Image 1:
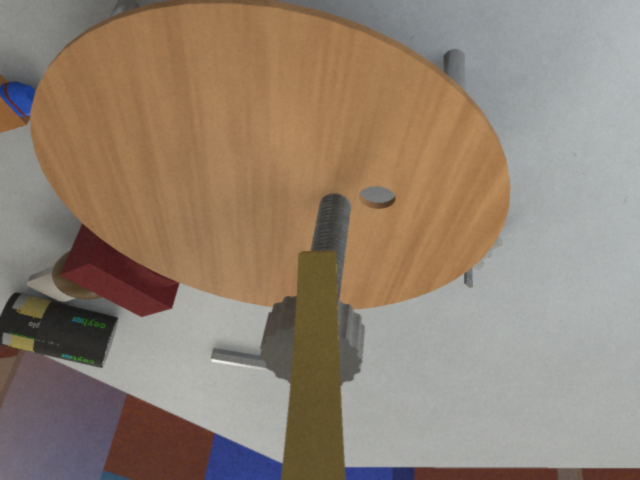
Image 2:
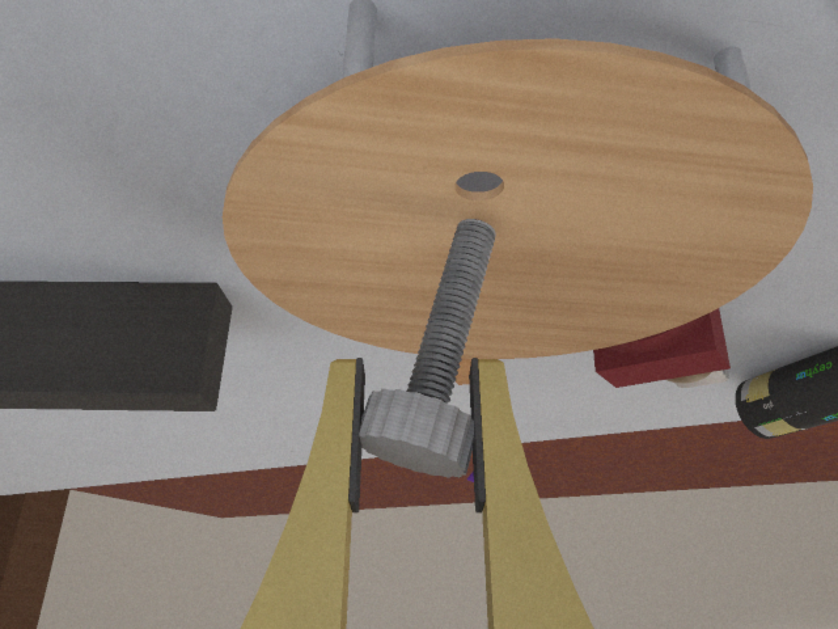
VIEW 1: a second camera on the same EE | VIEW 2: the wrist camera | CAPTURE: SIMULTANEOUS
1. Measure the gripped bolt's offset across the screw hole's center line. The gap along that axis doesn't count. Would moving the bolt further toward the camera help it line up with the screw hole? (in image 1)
Yes
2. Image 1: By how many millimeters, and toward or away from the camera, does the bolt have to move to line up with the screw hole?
1 mm toward the camera.
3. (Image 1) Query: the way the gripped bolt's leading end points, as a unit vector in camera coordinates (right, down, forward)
[0.12, -0.66, 0.74]
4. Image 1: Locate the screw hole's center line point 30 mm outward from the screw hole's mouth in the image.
(367, 307)
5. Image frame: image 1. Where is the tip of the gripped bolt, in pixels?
(335, 205)
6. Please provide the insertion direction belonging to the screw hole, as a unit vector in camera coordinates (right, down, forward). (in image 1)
[0.12, -0.83, 0.54]
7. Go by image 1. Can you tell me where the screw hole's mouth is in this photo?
(377, 197)
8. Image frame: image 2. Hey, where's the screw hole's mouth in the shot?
(479, 186)
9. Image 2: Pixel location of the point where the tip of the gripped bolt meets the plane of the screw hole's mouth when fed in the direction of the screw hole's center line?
(476, 216)
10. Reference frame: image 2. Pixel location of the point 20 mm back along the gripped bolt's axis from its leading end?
(450, 320)
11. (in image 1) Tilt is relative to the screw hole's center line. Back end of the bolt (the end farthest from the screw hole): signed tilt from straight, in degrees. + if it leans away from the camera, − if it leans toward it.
-15°
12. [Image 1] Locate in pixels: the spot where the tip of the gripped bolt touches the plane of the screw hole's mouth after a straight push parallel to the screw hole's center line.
(336, 195)
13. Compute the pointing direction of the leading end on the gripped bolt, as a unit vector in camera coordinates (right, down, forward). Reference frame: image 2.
[0.28, -0.87, 0.42]
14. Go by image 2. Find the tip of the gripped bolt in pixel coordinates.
(476, 230)
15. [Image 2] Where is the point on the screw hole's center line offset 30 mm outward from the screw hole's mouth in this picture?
(482, 339)
